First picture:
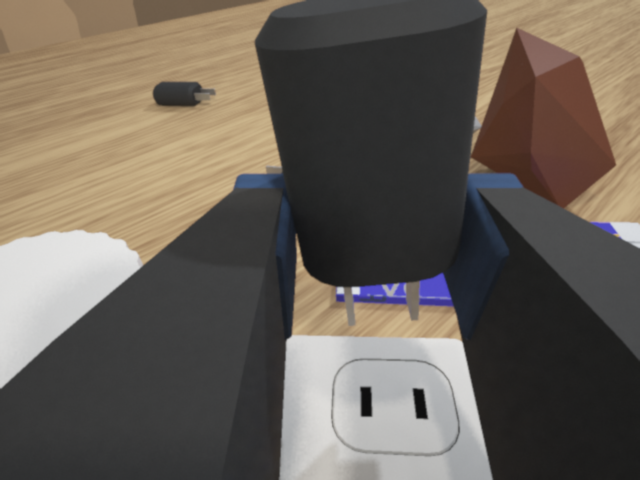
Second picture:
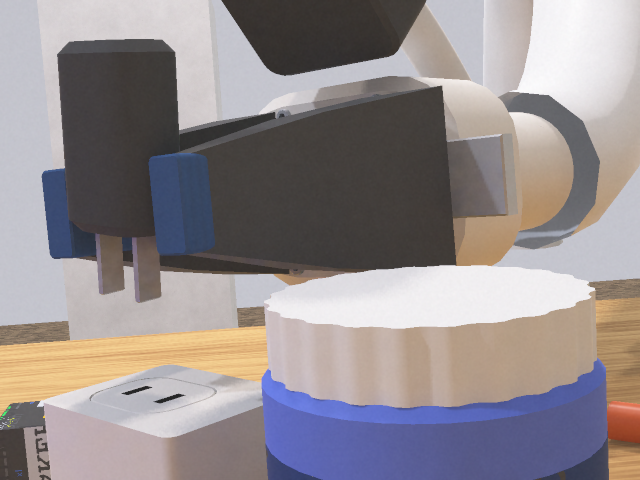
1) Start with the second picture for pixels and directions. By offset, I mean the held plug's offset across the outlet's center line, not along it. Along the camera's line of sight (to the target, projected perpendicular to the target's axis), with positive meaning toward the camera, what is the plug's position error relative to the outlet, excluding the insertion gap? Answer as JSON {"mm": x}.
{"mm": 6.5}
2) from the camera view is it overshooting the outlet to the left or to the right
to the left
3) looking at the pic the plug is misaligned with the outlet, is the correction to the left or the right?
to the right
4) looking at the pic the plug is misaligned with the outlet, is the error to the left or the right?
to the left
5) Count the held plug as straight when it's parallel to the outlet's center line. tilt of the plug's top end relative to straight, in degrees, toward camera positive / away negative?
+4°
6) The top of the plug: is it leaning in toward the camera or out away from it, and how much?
In toward the camera, 4 degrees
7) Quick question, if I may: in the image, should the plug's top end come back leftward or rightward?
It should come back 2° leftward.
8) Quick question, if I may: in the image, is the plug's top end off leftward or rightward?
It is off 2° rightward.
